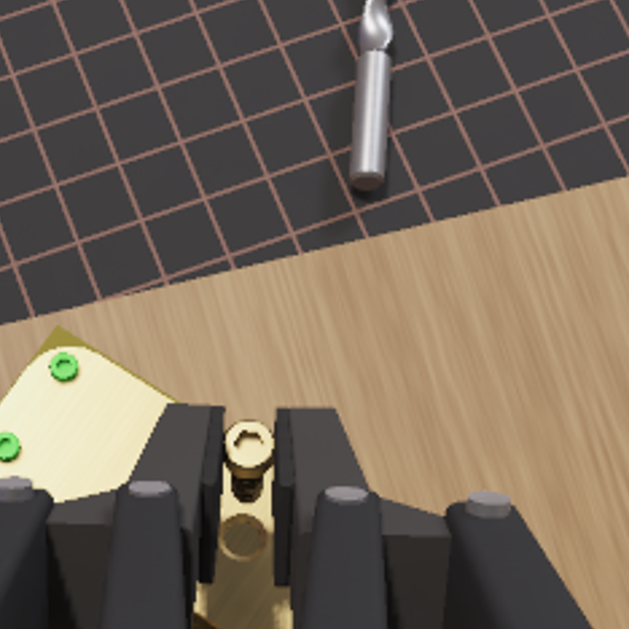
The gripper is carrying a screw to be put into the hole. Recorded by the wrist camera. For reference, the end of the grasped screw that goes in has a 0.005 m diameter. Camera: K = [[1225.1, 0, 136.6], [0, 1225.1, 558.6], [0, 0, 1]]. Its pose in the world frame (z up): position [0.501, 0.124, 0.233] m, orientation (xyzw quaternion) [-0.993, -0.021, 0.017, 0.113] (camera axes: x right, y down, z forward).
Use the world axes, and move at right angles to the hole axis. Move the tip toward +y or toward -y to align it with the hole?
-y
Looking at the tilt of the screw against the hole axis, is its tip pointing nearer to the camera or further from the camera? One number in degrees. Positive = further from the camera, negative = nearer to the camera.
-1
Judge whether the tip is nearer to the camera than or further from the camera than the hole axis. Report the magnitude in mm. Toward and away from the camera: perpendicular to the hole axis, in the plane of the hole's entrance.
Further, 4.3 mm
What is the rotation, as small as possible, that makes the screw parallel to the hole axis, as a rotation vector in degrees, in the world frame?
[2, 3, 0]
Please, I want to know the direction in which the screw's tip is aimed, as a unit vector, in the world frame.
[0.05, -0.03, -1.00]
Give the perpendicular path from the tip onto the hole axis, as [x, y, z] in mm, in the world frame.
[0.1, -4.4, 0.0]
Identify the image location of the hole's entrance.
(242, 536)
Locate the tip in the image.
(247, 489)
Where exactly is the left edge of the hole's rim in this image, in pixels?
(224, 532)
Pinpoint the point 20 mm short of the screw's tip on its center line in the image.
(248, 446)
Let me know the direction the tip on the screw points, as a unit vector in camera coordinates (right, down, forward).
[0.08, 0.25, 0.96]
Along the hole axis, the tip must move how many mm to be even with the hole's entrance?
Unclear from nearly end-on: roughly 0 to 21 mm. A side view would help.
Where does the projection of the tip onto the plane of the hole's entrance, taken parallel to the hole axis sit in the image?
(242, 511)
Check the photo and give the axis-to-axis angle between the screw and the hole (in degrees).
3 deg
